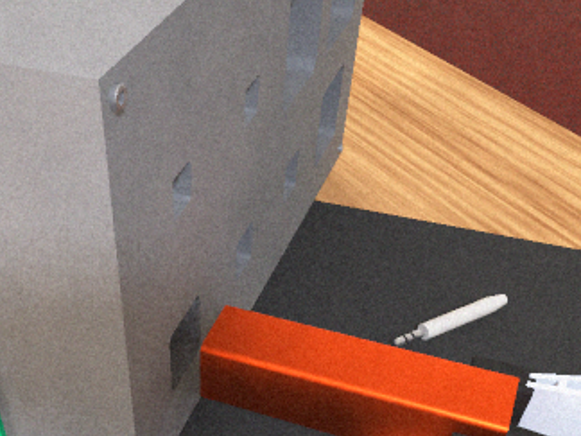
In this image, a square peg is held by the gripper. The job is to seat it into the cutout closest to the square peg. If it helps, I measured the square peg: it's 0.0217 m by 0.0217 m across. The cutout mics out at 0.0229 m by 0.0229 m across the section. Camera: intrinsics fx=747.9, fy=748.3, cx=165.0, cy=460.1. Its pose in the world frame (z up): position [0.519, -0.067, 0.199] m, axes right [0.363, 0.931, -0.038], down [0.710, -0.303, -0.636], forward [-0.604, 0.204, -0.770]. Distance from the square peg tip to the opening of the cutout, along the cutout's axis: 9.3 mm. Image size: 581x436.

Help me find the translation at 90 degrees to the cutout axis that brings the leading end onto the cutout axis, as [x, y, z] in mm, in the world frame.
[0.2, -0.2, 0.2]
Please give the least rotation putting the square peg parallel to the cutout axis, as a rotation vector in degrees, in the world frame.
[0, 0, 0]
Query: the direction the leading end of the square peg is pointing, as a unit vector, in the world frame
[-0.71, -0.70, 0.00]
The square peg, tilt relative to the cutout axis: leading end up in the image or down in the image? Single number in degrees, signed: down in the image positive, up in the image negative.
0
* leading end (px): [213, 351]
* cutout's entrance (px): [185, 343]
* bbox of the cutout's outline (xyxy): [169, 292, 199, 394]
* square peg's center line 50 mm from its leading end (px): [374, 394]
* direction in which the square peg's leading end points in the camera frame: [-0.91, -0.29, 0.29]
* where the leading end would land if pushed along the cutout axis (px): [185, 343]
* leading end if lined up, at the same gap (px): [213, 351]
